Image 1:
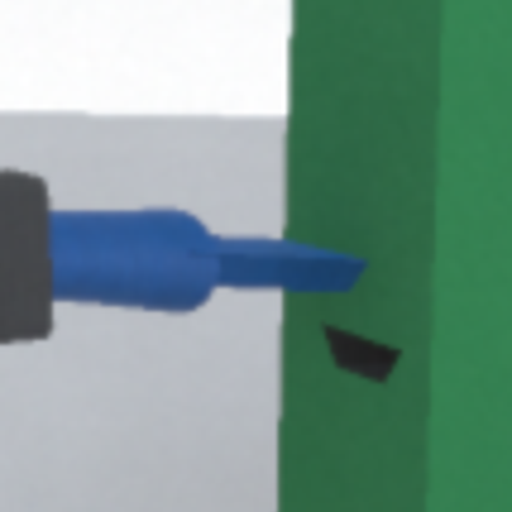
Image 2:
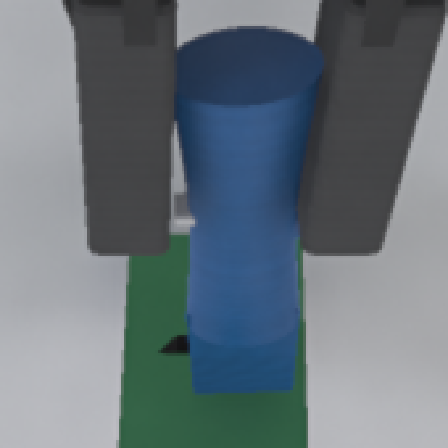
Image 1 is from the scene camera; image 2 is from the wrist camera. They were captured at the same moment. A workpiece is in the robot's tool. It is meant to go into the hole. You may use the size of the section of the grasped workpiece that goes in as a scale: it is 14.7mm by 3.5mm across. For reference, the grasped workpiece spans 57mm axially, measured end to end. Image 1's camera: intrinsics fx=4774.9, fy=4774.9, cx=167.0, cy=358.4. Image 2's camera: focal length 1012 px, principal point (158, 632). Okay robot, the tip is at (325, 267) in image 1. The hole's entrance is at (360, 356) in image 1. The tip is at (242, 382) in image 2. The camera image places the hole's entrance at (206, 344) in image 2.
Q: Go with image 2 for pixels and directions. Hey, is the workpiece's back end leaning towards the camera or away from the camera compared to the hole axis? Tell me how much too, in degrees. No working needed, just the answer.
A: towards, 7°

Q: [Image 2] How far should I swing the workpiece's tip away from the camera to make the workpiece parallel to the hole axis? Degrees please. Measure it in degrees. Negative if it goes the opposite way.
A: -7

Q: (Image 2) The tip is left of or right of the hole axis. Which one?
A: right

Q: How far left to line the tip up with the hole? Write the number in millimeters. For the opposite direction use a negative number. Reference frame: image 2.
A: 6

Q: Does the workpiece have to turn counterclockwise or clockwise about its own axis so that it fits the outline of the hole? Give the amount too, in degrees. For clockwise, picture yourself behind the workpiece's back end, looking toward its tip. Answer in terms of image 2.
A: clockwise, 1°

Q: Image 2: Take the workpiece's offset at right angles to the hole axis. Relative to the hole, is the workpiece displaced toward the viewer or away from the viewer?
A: Toward the viewer

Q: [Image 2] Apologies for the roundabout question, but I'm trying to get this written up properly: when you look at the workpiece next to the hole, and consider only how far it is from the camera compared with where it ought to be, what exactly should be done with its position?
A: Move it farther from the camera
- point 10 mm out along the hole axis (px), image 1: (267, 364)
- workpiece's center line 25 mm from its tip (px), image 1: (101, 257)
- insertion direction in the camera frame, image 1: [0.88, -0.07, 0.46]
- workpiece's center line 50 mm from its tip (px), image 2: (243, 125)
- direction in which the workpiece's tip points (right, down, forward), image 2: [0.08, 0.29, 0.95]
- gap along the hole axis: 1 mm
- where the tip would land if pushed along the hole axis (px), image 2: (242, 385)
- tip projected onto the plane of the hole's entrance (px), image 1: (333, 267)

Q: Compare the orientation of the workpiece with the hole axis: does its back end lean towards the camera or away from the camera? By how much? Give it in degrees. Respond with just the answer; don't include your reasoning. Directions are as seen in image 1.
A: towards, 5°

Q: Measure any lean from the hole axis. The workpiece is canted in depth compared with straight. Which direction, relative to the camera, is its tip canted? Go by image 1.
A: Away from the camera
